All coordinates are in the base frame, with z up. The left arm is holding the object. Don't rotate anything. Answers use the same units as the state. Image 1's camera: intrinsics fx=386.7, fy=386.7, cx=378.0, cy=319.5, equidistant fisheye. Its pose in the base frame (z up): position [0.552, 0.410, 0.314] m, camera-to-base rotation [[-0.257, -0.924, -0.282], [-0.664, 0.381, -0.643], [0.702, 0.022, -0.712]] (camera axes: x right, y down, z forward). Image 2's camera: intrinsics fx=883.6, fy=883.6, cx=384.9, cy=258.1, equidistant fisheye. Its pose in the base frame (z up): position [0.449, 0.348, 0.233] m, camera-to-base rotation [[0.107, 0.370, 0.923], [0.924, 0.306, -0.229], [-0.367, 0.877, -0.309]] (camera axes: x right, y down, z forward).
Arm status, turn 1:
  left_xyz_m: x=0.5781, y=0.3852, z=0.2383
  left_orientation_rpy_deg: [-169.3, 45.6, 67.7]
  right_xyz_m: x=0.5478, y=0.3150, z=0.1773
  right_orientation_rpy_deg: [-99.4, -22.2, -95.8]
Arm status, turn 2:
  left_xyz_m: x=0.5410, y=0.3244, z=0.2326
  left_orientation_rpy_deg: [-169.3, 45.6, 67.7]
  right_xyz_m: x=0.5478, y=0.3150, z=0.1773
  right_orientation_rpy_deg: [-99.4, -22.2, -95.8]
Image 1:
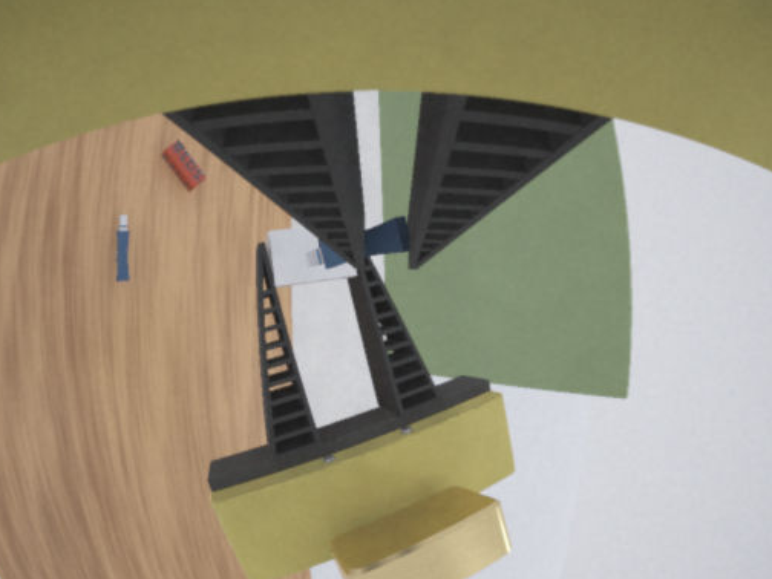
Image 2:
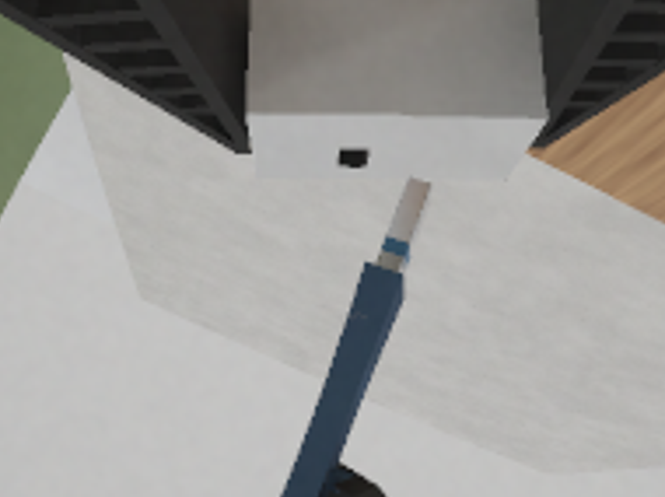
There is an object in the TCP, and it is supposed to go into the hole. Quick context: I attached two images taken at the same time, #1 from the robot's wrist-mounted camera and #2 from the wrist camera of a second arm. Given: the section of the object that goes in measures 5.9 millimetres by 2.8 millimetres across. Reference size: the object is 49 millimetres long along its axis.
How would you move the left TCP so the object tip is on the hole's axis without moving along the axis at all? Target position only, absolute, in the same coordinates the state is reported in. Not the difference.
x=0.5451, y=0.3165, z=0.2351
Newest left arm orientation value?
[-169.3, 45.6, 67.7]
